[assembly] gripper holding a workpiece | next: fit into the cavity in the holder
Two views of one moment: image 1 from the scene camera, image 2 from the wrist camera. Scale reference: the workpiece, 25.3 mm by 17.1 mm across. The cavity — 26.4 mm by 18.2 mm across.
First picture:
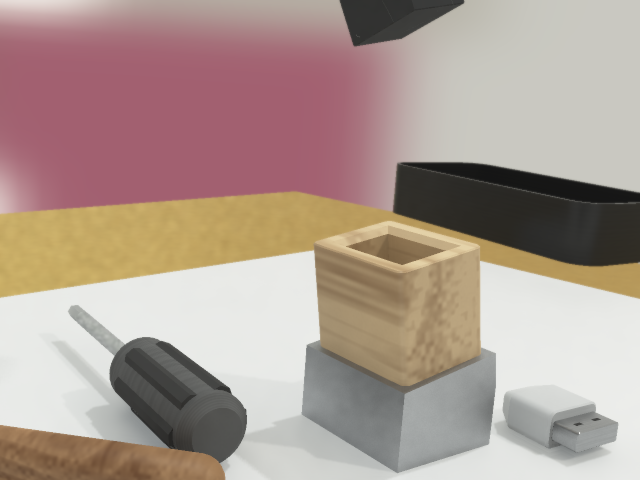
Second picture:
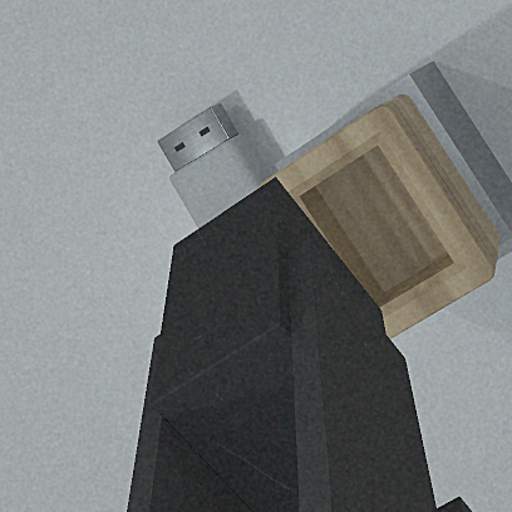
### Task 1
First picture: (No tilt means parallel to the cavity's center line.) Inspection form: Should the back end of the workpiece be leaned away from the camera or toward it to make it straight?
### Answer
The back end should be leaned 15° toward the camera.
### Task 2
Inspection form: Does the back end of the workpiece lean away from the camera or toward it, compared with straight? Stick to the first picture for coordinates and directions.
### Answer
The back end leans 15° away from the camera.
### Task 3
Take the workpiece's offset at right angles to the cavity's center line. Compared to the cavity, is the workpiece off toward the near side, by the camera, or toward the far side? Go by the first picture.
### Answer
Toward the near side, 3.2 mm.
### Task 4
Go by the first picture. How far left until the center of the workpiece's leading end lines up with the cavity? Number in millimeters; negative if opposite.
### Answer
5.5
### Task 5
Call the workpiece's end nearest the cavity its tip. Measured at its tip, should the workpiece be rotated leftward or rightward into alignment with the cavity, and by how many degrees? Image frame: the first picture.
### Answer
Leftward, 15°
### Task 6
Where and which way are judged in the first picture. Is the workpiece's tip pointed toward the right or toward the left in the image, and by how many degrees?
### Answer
Toward the right, 15°
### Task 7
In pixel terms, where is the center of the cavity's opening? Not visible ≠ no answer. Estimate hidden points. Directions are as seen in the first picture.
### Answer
(394, 243)
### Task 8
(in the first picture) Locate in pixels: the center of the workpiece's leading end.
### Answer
(407, 25)
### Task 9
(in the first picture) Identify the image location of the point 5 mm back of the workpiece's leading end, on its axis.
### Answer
(402, 6)
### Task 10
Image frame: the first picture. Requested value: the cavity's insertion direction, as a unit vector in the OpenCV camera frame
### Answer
[0.06, 0.95, 0.29]
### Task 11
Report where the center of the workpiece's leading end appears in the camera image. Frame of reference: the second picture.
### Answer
(279, 277)
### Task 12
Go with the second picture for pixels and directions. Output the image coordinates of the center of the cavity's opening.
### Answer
(374, 231)
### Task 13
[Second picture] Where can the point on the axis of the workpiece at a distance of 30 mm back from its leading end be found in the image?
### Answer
(283, 404)
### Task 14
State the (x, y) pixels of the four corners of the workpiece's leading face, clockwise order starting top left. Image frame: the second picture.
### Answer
(173, 244), (275, 175), (381, 309), (282, 370)
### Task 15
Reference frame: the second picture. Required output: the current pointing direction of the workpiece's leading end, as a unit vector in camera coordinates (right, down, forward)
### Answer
[0.00, -0.46, 0.89]
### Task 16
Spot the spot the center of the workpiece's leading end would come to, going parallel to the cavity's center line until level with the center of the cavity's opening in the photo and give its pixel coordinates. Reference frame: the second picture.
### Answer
(348, 209)
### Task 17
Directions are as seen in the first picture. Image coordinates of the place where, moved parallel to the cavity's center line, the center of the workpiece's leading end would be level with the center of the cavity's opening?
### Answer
(414, 246)
